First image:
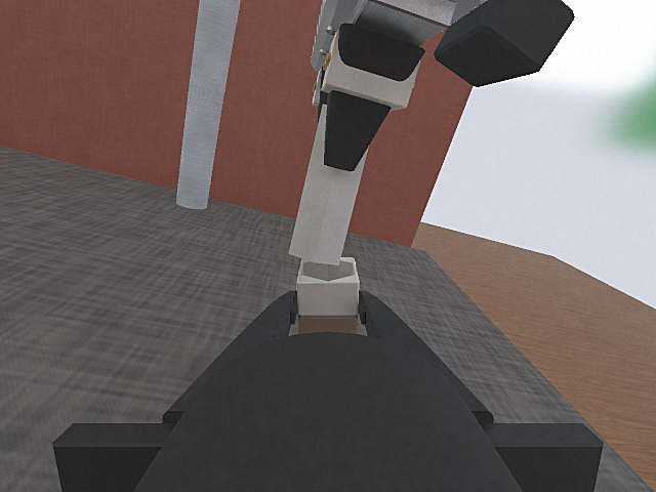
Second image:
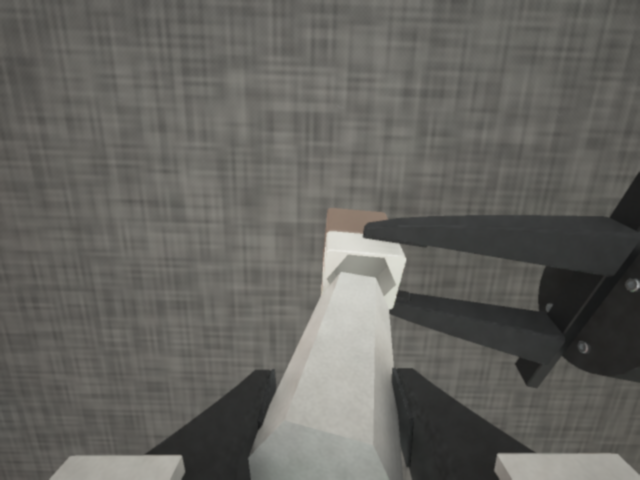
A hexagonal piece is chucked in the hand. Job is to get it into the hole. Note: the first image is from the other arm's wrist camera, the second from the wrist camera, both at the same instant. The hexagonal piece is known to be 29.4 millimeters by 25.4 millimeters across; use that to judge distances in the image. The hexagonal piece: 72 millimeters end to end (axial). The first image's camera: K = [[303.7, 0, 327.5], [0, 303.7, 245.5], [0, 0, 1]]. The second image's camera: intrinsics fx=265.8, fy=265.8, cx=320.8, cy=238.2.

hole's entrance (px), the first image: [328, 268]
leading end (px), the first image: [314, 257]
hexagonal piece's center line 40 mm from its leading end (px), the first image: [332, 180]
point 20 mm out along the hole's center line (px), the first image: [328, 231]
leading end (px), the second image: [354, 302]
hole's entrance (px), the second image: [361, 281]
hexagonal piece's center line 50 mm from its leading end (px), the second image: [337, 392]
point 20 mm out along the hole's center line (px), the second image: [366, 314]
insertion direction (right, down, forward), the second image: [0.04, -0.47, 0.88]
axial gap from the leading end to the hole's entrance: 5.3 mm
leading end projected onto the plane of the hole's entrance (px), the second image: [353, 294]
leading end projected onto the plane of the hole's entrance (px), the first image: [314, 266]

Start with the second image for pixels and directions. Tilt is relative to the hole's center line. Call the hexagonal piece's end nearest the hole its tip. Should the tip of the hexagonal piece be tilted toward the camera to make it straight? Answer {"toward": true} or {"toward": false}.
{"toward": true}

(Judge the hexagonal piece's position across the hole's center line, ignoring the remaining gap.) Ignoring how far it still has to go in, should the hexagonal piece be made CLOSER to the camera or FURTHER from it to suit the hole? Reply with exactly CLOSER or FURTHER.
CLOSER

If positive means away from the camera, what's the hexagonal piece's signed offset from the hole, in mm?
+6.4 mm

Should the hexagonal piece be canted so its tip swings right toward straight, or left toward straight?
Left

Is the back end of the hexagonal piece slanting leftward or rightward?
It slants leftward.
